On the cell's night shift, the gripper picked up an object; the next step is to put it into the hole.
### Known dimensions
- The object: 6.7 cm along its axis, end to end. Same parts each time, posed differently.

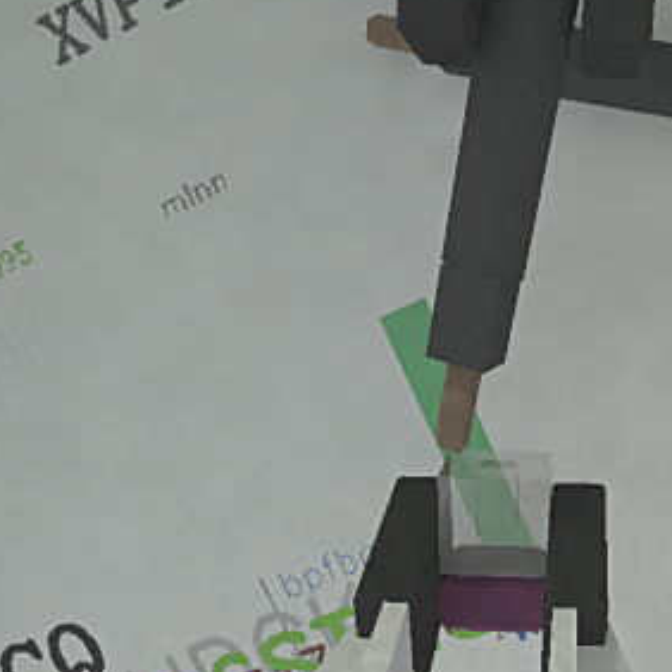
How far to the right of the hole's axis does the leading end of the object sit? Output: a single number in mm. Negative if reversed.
-7
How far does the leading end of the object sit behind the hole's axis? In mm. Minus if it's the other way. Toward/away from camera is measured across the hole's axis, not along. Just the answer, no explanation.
+5
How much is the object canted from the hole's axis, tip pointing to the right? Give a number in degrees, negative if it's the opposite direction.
-10.2
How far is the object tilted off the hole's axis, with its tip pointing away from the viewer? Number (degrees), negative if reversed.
+3.4

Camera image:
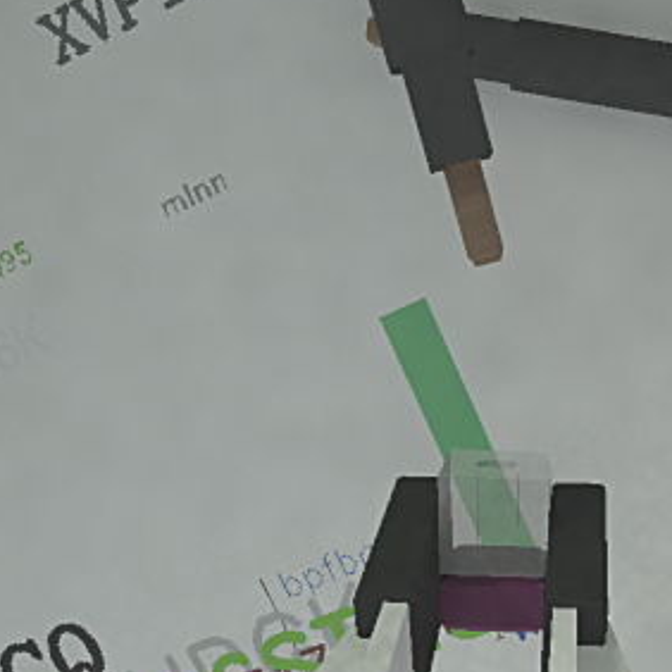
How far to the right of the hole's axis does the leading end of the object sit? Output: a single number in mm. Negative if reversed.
-1
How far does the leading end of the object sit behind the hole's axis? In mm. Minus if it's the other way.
+8
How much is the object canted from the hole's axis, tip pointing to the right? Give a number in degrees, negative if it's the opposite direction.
+16.2
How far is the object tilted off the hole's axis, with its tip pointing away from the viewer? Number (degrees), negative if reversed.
-6.0

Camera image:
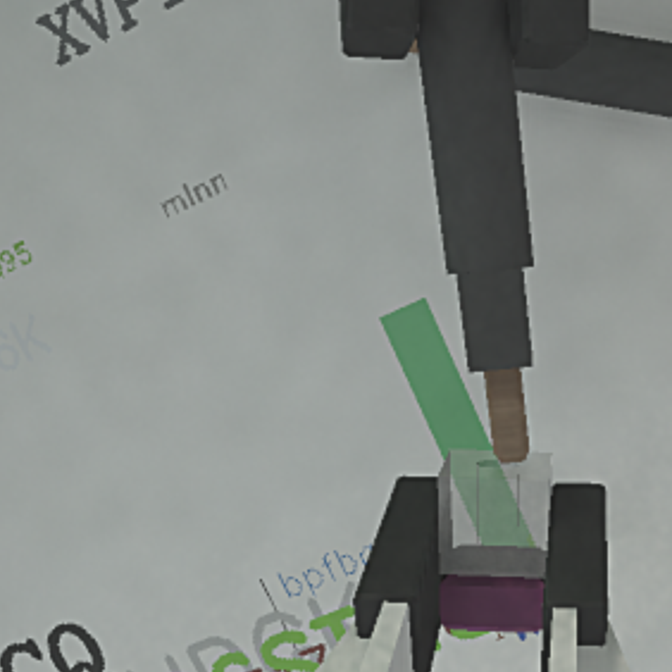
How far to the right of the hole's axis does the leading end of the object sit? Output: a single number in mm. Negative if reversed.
+2
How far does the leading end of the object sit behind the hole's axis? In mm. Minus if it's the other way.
0
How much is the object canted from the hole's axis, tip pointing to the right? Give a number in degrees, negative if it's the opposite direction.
+7.1
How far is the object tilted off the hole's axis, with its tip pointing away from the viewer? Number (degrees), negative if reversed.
-5.4

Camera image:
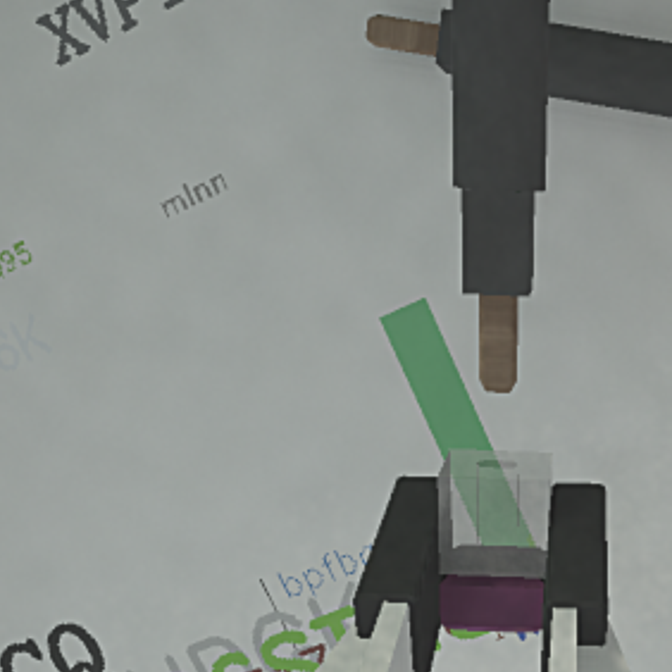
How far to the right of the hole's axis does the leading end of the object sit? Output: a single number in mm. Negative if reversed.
0
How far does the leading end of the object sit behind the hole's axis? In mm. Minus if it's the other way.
0
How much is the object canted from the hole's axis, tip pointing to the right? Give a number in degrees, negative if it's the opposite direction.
0.0
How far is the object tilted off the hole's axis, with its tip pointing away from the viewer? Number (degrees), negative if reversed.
0.0

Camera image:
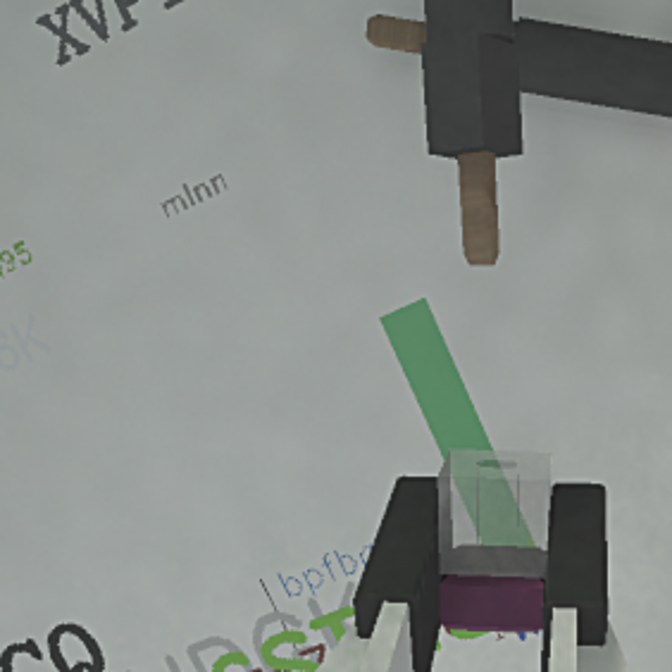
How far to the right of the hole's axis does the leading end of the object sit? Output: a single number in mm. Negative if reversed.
-2
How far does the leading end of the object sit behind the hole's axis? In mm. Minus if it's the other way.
-1
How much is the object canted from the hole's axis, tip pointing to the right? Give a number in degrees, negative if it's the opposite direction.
+3.3
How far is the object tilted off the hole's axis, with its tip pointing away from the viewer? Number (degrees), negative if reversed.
-9.2

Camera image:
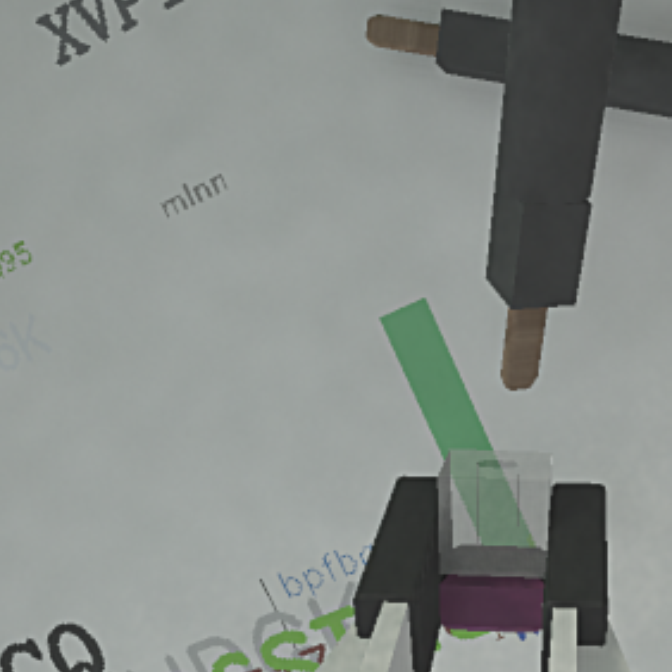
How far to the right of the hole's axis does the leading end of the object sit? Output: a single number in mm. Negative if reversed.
+3
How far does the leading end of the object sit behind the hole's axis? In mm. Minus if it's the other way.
-4
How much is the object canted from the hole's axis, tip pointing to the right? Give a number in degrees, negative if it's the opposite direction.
-5.5
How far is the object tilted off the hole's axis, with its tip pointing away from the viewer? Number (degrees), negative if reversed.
+17.0

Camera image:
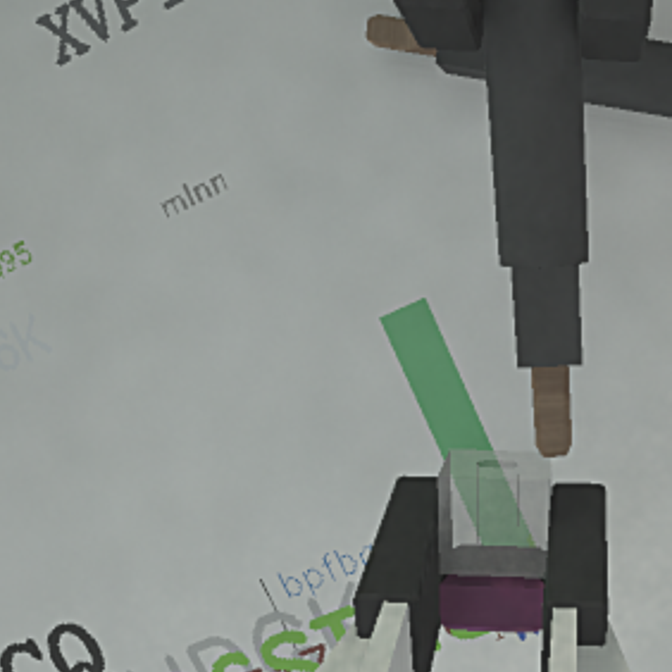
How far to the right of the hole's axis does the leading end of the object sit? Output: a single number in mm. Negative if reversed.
+8
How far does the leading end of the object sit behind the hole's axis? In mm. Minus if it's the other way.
-1
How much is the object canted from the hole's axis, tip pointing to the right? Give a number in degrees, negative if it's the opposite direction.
+4.5
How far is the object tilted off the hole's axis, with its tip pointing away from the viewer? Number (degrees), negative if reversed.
+0.1
